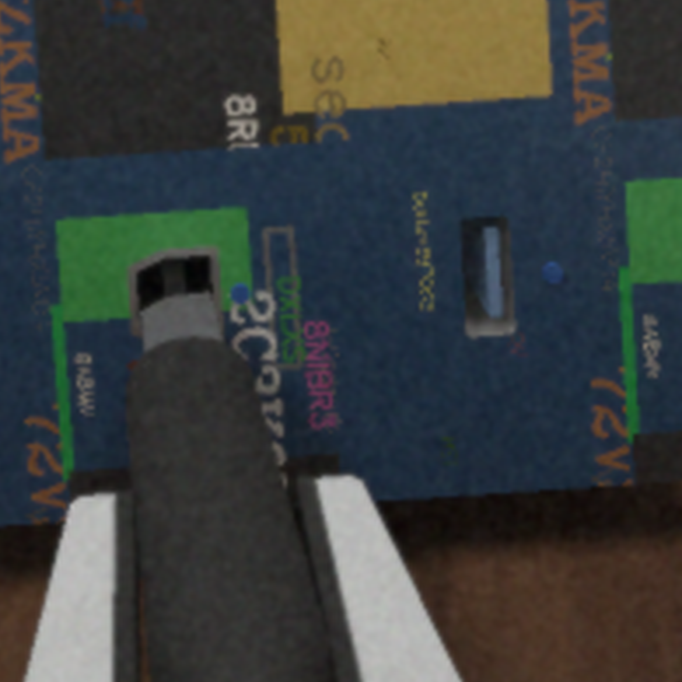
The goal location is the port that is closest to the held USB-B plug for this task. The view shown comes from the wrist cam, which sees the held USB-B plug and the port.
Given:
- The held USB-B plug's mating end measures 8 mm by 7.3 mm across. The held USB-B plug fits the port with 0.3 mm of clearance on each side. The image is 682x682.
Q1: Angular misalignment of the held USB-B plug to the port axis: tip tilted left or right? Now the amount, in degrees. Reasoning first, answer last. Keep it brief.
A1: Tip at (178, 333)
30 mm back along its center line: (216, 540)
If it were straight, that would be at (203, 559)
The difference has a component of 15.2 px right
At about 13.03 px/mm, that's 15.2 / 13.03 = 1.2 mm
Its tail end leans asin(1.2 / 30) = 2° that way, so its tip points left
=> Left, 2 degrees
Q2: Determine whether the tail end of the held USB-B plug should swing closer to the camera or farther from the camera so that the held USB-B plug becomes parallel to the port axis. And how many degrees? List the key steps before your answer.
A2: If it were straight, the held USB-B plug would be seen about 31° from end-on
It's seen about 28° from end-on
Its tail end leans 31 - 28 = 3° closer to the camera, so its tip points farther from the camera
=> Farther, 3 degrees
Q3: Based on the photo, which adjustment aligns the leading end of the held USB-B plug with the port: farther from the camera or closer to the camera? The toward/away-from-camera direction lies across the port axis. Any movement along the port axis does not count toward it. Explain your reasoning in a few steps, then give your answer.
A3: Tip at (178, 333), port at (175, 297)
Gap along the axis ≈ 2.8 mm
Pushed straight in, it lands at (176, 318)
Its miss has a component of 21.2 px farther from the camera
Scale that way ≈ 9.36 px/mm
Offset = 21.2 / 9.36 = 2.3 mm
=> Closer
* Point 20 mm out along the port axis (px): (189, 421)
